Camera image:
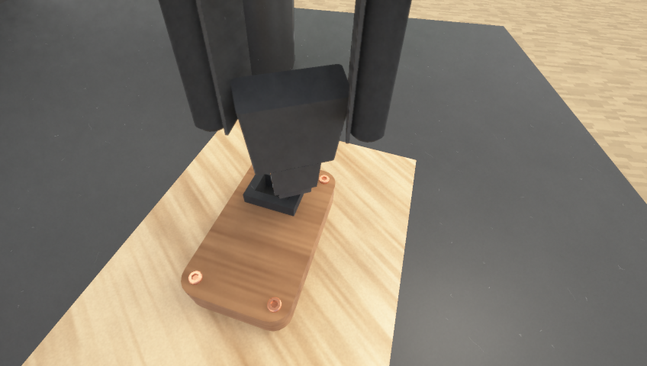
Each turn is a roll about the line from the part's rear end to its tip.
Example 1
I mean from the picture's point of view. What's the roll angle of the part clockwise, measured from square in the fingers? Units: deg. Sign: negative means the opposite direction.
-19
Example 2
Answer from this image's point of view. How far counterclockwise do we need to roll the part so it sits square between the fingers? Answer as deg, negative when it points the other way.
-19
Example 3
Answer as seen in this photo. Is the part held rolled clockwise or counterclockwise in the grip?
Counterclockwise
